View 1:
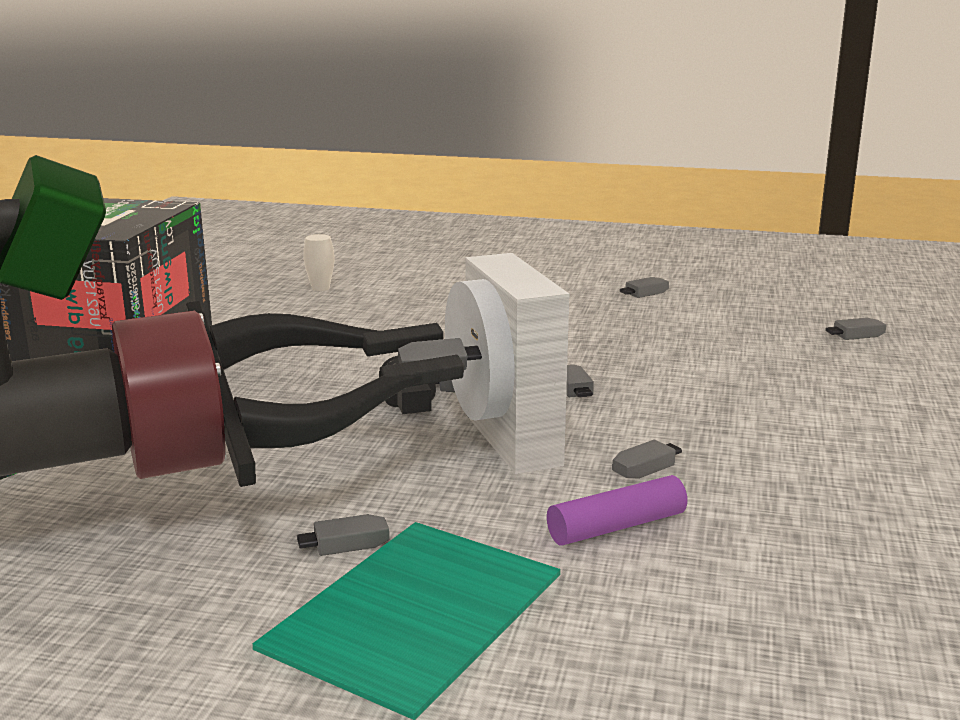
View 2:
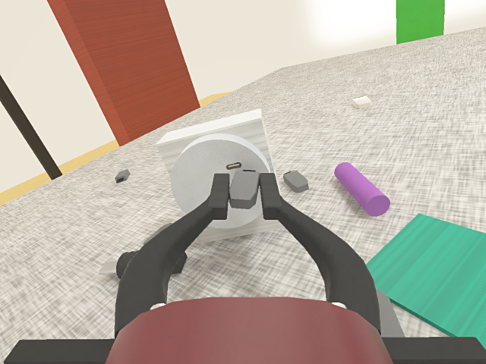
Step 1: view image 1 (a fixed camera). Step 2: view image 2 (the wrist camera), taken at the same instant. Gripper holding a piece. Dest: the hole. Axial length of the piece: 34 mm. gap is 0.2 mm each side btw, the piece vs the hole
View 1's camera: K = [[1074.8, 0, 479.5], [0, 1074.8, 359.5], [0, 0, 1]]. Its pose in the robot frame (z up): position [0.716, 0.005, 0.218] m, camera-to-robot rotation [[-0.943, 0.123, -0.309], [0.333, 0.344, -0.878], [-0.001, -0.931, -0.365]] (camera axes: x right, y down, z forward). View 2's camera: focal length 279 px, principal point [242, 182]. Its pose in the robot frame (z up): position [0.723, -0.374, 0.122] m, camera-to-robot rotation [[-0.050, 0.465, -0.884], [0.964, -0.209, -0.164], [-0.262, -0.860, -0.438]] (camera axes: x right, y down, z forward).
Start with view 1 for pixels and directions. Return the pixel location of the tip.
[479, 352]

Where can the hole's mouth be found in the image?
[474, 334]

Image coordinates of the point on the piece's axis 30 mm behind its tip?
[410, 358]

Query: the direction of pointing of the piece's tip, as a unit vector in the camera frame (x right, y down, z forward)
[0.97, -0.09, 0.22]

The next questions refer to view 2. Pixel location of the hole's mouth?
[233, 166]

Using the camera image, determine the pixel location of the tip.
[249, 171]

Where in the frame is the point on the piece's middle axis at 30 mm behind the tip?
[241, 199]

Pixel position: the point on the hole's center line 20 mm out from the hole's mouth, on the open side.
[230, 182]

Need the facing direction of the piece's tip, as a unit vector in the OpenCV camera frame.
[0.14, -0.49, 0.86]

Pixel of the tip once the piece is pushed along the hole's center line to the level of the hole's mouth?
[249, 171]

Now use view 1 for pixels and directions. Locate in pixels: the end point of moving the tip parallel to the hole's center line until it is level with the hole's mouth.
[480, 352]

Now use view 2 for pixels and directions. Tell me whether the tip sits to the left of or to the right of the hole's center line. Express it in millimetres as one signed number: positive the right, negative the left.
9.5

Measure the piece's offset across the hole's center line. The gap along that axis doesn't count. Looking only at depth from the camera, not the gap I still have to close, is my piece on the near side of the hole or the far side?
It's on the far side.

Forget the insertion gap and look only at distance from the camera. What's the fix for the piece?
Move it toward the camera.

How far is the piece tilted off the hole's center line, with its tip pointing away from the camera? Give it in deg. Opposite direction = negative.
-2

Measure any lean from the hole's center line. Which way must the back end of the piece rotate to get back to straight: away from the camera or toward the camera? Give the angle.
Toward the camera, 2°

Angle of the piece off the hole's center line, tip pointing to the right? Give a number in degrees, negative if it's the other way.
5

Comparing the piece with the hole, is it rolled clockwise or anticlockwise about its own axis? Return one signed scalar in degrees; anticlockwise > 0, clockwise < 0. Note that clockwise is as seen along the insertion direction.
-15

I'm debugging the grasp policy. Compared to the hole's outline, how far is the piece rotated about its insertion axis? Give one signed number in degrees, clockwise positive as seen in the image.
15°
